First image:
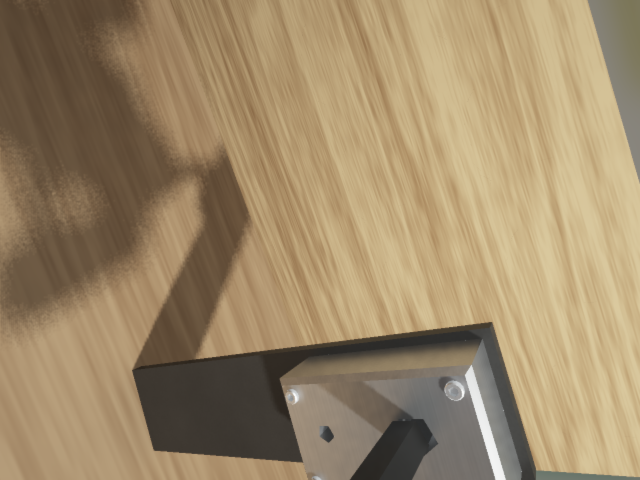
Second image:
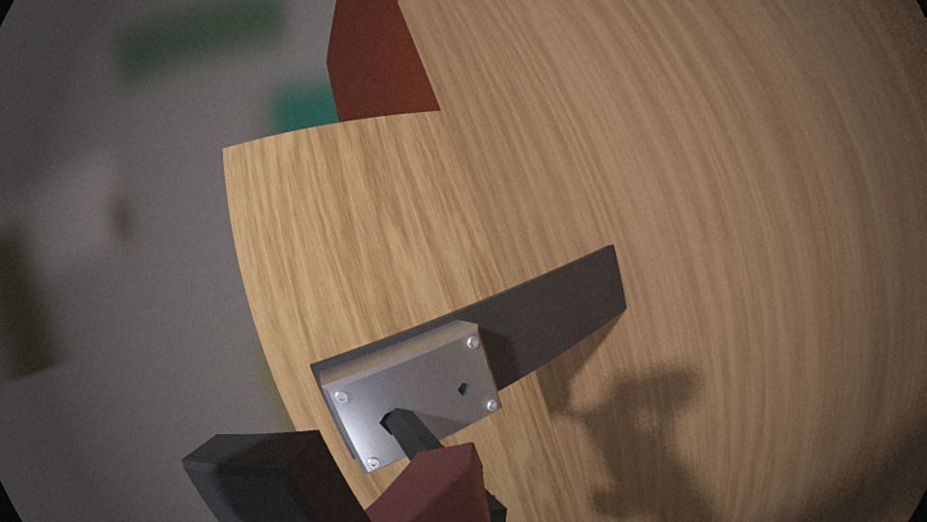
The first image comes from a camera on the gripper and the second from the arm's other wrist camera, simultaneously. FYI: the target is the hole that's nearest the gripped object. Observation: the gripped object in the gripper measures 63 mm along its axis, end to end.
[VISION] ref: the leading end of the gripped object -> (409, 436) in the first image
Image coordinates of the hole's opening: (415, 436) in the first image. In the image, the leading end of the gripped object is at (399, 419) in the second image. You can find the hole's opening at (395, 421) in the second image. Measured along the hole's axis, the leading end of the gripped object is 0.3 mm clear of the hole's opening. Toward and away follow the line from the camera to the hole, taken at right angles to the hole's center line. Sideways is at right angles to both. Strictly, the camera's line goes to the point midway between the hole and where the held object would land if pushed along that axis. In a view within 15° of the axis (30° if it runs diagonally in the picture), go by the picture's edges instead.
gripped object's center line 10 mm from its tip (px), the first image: (396, 456)
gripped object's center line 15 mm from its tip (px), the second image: (413, 437)
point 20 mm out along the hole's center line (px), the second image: (411, 444)
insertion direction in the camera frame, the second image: [-0.46, 0.09, 0.89]
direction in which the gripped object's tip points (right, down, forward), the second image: [-0.47, 0.04, 0.88]
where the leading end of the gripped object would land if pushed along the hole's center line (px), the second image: (399, 419)
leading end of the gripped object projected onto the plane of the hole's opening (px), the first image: (409, 436)
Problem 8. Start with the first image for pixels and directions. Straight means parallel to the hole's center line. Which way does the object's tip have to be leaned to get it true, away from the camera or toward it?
Toward
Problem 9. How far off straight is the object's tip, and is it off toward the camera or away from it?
2°, away from the camera
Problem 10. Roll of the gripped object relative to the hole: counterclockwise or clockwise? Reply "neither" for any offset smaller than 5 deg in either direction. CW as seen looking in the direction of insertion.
neither
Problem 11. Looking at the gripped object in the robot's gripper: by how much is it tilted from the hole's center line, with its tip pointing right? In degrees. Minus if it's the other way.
2
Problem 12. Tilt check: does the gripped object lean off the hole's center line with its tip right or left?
right
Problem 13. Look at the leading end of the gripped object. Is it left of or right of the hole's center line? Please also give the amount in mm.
1.5 mm left
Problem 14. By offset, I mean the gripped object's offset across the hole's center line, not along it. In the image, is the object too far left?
Yes
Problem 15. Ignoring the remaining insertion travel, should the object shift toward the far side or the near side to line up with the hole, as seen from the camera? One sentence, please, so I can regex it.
It should shift toward the near side.
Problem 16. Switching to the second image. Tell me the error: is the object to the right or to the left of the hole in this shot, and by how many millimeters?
To the right, 1.9 millimeters
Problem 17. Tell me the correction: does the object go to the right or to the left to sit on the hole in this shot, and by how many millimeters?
To the left, 1.9 millimeters
